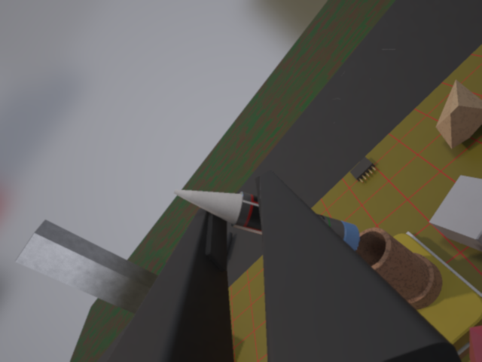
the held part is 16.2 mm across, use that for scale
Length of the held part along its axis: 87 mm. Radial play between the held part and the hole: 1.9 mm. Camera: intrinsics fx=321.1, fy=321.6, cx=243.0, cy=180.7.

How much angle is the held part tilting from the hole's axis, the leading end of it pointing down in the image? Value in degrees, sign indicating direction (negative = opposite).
-18

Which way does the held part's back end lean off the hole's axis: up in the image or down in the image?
down

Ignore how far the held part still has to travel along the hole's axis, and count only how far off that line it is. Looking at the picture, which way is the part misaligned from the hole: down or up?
Down

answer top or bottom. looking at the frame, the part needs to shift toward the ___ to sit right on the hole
top

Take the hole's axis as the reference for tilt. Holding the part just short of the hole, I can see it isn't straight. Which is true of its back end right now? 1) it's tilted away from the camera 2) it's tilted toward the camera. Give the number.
1

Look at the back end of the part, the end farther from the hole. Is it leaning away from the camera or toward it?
Away

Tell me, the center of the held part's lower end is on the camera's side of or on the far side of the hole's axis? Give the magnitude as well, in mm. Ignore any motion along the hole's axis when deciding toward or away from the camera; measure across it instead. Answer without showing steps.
camera's side, 1 mm
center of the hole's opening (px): (367, 249)
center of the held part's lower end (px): (350, 240)
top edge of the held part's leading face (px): (355, 227)
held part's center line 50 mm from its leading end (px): (254, 213)
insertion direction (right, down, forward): [0.77, 0.53, 0.35]
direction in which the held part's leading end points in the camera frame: [0.94, 0.28, 0.20]
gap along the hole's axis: 12 mm
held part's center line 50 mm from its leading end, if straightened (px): (274, 186)
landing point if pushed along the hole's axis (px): (367, 252)
